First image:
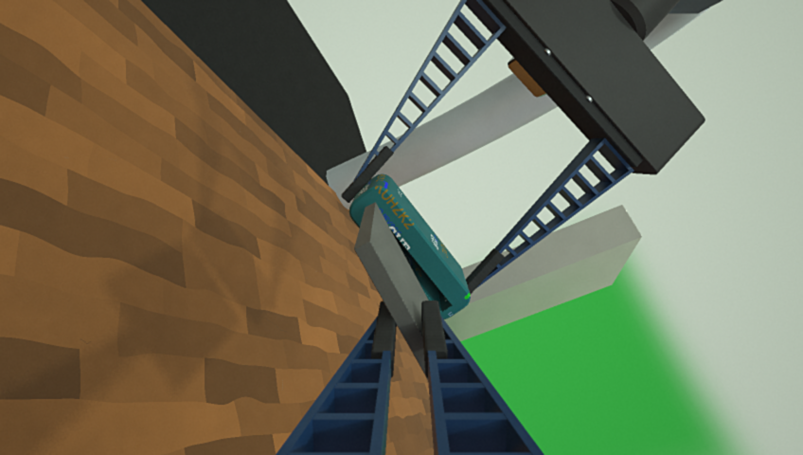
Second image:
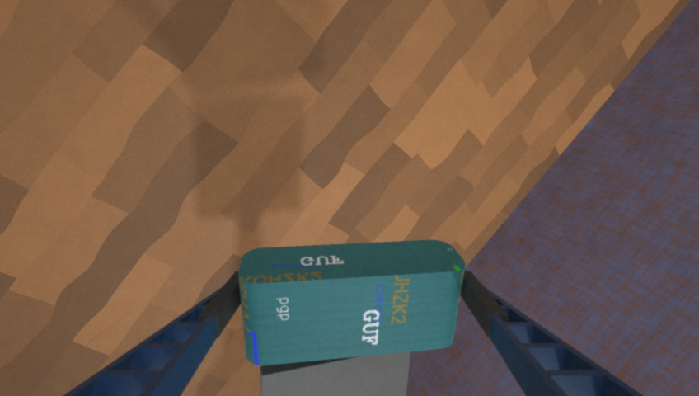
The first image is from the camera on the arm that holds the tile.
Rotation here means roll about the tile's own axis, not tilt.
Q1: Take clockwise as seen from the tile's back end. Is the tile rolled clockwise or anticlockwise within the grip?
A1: anticlockwise
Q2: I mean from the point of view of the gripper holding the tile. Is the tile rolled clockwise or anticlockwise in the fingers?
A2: anticlockwise
